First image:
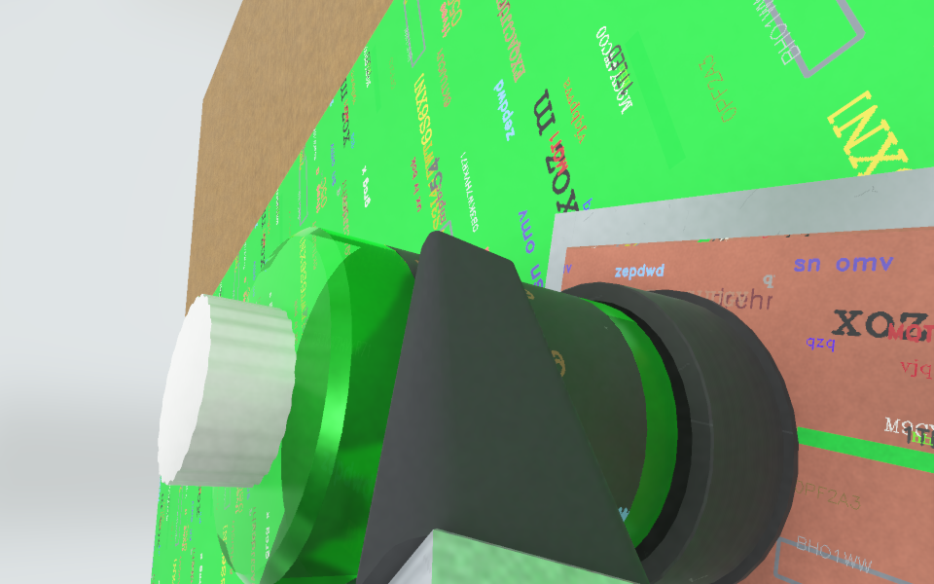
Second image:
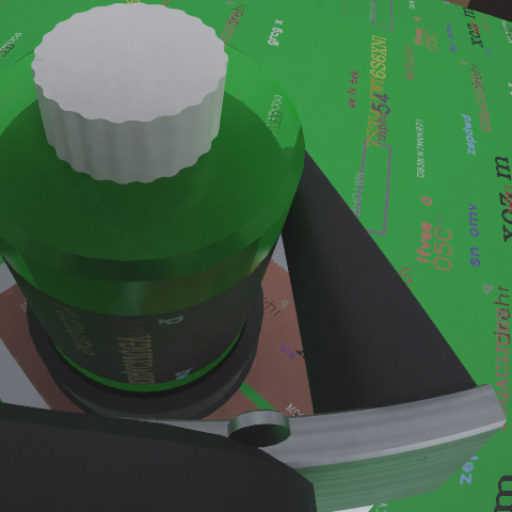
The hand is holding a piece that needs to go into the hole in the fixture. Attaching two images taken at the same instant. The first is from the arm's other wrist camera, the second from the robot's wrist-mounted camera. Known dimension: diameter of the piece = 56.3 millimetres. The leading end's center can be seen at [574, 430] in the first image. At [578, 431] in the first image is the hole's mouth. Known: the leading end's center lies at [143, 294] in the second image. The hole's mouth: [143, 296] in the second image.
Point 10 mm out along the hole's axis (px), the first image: [543, 429]
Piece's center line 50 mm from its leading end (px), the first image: [367, 407]
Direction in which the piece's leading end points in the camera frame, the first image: [0.82, 0.20, 0.54]
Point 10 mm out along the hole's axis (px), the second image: [141, 281]
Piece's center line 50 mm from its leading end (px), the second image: [135, 185]
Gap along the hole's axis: 1.1 mm
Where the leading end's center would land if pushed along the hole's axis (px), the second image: [143, 295]
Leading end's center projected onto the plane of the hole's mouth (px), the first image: [578, 430]
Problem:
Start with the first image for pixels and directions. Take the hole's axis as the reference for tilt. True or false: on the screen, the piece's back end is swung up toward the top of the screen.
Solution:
True
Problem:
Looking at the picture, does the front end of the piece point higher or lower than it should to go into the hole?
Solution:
lower
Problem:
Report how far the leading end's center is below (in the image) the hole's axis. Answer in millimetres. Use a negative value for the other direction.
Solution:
-0.2
